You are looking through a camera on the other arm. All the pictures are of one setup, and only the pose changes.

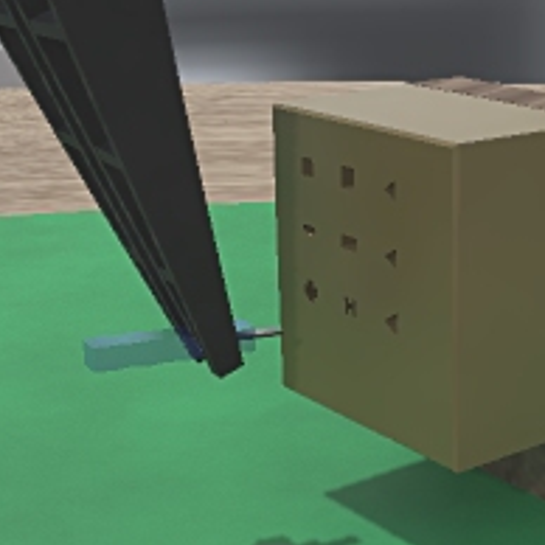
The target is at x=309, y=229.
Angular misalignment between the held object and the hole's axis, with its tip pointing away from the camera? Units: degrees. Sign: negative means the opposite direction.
-5
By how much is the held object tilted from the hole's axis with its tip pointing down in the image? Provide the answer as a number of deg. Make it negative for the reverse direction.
+6
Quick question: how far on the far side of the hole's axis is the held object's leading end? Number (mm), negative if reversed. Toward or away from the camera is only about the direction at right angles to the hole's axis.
+8
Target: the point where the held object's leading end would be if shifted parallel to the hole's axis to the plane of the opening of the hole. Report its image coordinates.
x=307, y=323

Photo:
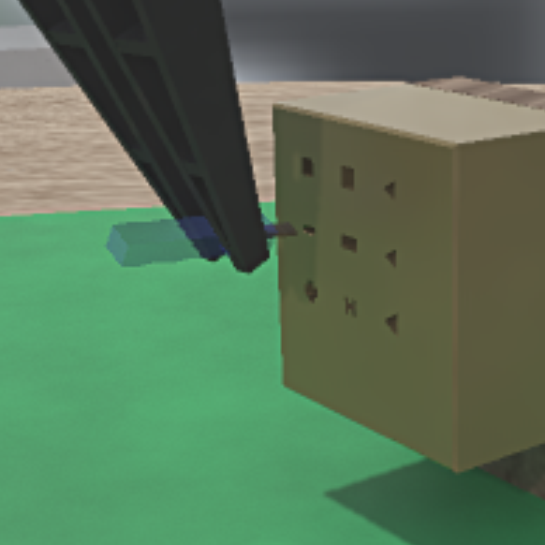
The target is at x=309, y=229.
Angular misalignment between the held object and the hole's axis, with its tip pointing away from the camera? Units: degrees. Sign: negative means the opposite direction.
+7
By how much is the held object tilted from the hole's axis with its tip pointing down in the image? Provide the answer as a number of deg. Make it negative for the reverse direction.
+5
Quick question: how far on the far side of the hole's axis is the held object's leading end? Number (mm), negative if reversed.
-2
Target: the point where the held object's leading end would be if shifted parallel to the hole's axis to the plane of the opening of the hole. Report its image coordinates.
x=314, y=224

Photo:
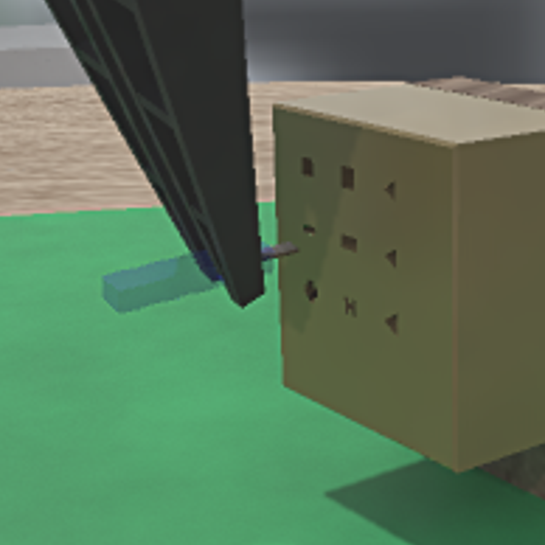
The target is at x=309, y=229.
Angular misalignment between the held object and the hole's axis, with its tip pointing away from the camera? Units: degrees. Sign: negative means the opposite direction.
0
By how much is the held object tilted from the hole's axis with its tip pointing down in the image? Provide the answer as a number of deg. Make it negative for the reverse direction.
-2
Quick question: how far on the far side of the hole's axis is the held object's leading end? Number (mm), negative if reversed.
-2
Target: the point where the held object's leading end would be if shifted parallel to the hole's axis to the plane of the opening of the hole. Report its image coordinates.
x=316, y=242

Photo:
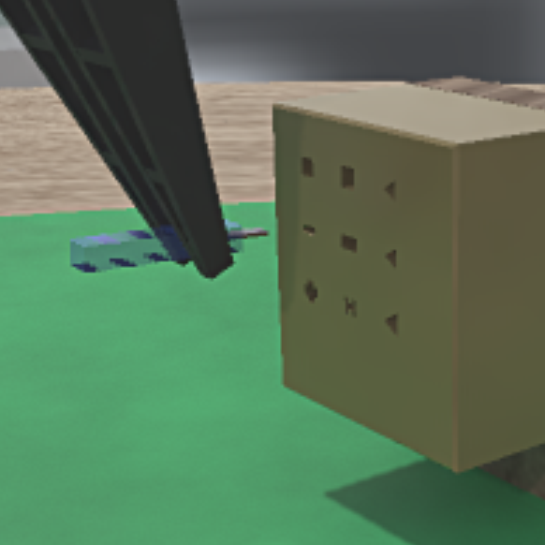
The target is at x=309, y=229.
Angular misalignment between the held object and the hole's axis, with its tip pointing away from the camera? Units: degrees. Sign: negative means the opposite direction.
+2
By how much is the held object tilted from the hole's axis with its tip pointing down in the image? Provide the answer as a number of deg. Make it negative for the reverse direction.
+4
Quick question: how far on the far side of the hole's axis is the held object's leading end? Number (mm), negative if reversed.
+1
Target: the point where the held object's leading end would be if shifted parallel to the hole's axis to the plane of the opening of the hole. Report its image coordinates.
x=305, y=222

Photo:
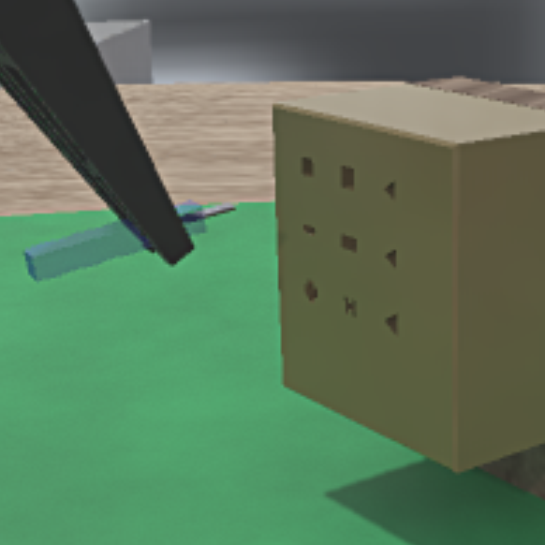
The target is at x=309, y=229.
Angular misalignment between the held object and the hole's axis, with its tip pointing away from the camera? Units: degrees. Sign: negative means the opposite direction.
-10
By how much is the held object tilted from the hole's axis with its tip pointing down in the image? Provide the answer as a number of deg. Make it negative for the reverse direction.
-4
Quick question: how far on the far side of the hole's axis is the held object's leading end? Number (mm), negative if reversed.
-2
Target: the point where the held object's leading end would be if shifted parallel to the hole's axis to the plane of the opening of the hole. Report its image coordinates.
x=308, y=191
